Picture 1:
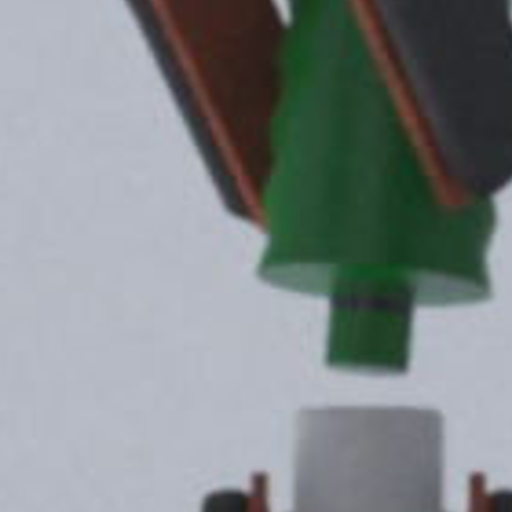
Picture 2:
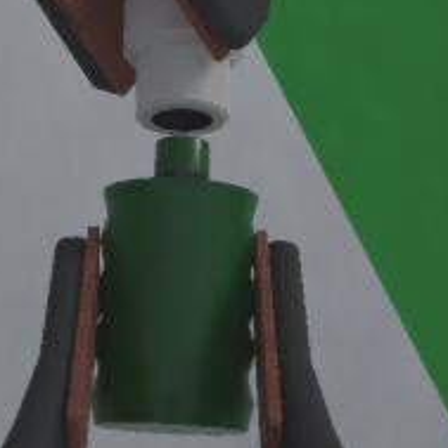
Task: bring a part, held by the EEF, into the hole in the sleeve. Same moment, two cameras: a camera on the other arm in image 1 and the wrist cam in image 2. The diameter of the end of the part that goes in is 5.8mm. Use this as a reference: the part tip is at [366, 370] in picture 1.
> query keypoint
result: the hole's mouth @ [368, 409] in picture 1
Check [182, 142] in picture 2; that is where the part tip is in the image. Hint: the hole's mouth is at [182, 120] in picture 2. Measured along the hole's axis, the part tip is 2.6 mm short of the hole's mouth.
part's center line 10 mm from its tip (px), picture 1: [379, 224]
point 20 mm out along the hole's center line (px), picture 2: [178, 306]
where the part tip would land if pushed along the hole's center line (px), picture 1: [366, 409]
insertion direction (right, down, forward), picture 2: [0.02, -0.89, 0.46]

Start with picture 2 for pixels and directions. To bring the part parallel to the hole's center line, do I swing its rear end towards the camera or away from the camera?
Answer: towards
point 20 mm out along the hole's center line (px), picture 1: [368, 115]
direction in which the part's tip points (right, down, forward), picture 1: [-0.09, 0.96, -0.25]

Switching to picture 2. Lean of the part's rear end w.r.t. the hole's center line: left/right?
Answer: left
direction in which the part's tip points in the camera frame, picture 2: [0.05, -0.93, 0.37]
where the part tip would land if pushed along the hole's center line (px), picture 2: [183, 120]

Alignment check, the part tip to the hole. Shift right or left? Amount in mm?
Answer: 0.1 mm left
